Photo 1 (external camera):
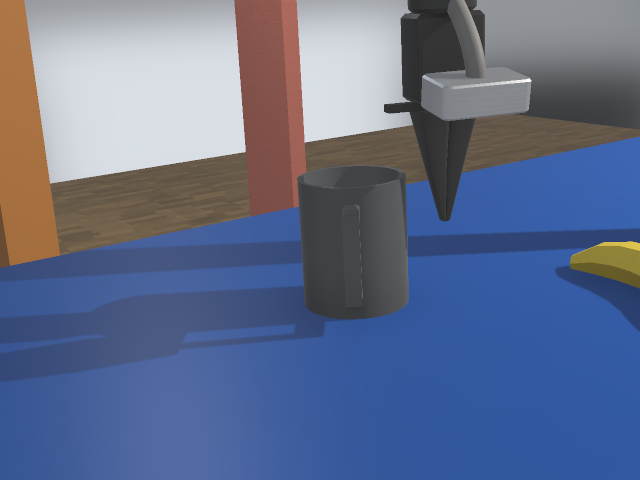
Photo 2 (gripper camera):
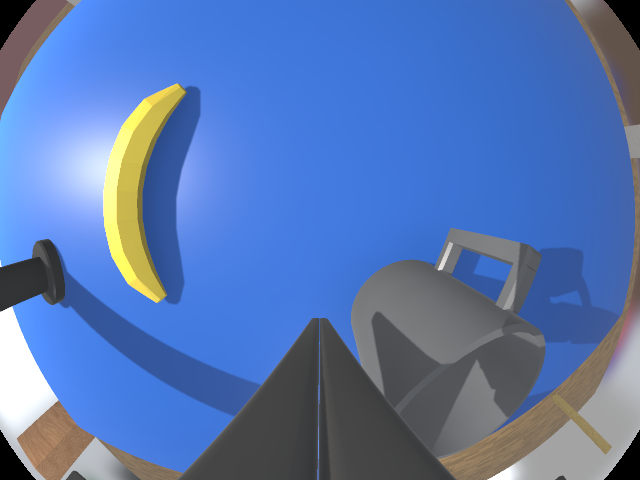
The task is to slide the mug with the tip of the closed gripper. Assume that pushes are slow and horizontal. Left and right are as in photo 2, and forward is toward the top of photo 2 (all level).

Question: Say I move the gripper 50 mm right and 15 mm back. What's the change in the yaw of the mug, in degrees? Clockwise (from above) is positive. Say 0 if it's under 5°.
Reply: 0

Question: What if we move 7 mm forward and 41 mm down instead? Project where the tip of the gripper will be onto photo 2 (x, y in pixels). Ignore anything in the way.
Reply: (320, 277)

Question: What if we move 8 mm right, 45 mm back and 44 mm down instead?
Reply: (332, 349)
